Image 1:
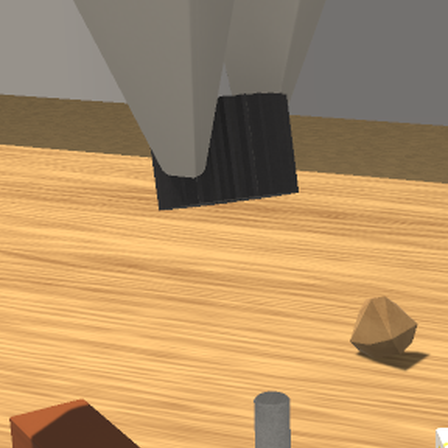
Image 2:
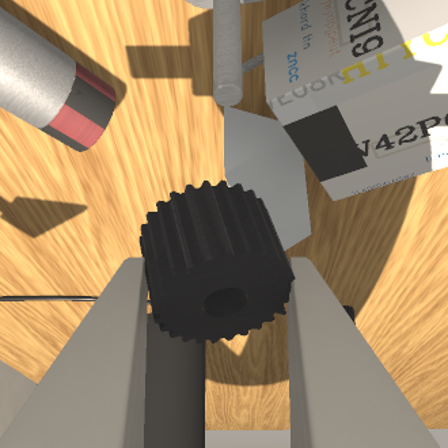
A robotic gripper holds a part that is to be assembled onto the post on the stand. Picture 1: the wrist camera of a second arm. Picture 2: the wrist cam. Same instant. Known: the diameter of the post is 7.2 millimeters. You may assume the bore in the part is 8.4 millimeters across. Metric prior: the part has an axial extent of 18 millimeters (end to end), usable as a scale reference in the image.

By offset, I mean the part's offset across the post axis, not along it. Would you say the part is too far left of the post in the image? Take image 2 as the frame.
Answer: Yes
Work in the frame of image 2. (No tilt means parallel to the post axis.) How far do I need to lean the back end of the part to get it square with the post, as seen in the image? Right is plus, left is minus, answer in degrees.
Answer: -12.7°
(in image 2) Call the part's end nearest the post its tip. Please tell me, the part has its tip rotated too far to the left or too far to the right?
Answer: Too far to the left.
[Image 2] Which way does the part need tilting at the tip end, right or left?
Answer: Right
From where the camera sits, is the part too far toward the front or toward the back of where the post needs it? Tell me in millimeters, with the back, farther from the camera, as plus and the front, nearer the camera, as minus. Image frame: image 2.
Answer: -5.5 mm
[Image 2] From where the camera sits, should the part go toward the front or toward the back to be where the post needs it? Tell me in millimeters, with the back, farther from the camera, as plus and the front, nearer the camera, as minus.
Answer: +5.5 mm
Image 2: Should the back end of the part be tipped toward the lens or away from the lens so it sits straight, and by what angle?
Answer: Away from the lens, 13.4°
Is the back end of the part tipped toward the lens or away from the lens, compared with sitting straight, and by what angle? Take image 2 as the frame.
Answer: Toward the lens, 13.4°
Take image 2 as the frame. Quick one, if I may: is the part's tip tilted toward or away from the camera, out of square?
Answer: Away
